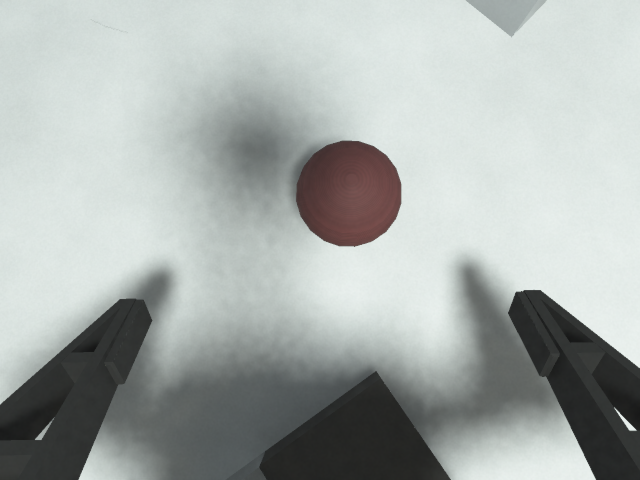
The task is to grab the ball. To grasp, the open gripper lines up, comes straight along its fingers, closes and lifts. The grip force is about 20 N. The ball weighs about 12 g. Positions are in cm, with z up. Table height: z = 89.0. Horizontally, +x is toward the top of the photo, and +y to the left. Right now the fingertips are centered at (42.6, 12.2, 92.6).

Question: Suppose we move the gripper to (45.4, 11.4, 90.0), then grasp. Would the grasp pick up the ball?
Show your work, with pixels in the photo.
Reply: Open fingertips: (210, 221) and (492, 214)
Their height above the table: 1.0 cm
Way in: clear.
The fingers overlap it by 1.6 cm from their tips.
Width at the pads: 3.1 cm
Once gripped, the pads press on it about 20° from head-on.
Weight: about 12 g
Center of mass: (348, 194)
The pads can hold that.
Answer: Yes
